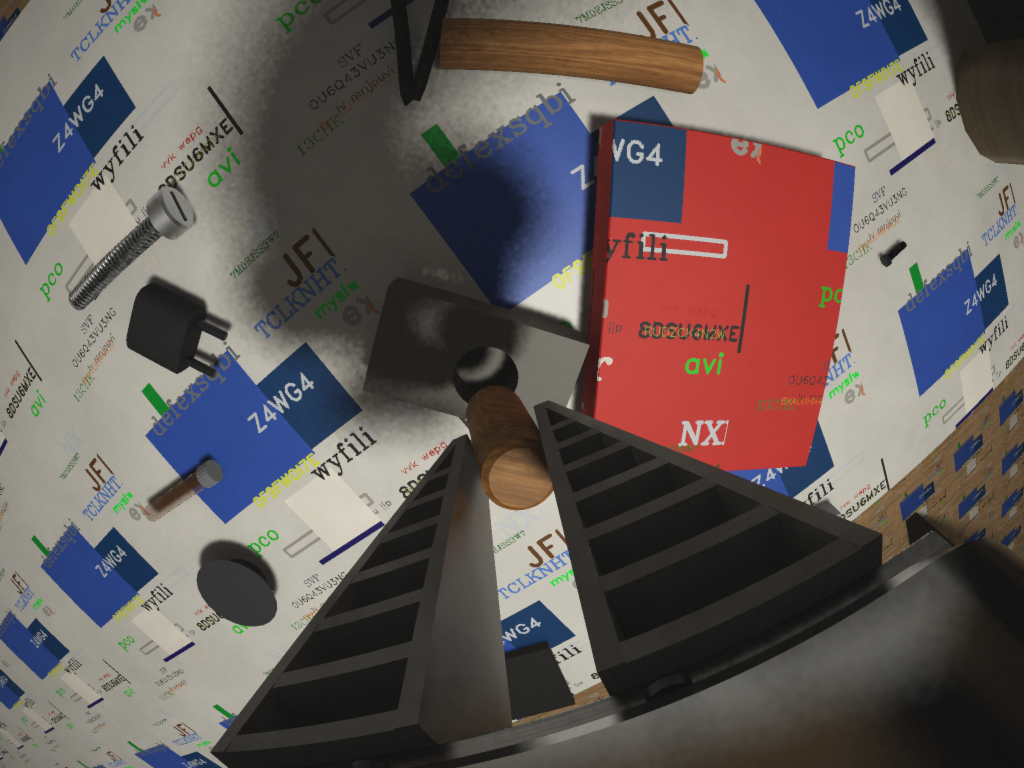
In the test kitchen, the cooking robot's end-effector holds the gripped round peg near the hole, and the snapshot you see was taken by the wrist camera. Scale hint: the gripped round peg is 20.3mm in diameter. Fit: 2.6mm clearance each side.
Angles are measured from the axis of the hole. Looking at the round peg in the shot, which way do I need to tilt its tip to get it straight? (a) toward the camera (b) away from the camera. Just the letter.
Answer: a

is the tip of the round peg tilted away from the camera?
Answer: yes

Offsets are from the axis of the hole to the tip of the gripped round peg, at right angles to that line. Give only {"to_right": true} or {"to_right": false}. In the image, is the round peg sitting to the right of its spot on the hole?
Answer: {"to_right": true}

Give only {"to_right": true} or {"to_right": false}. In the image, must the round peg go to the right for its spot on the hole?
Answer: {"to_right": false}

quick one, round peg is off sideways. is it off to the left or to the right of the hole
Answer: to the right

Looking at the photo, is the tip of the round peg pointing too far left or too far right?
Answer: It's pointing too far left.

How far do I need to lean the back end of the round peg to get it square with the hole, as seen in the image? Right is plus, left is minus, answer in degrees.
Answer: -5°

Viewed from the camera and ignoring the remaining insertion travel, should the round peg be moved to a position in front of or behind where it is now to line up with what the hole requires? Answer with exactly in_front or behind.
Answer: in_front
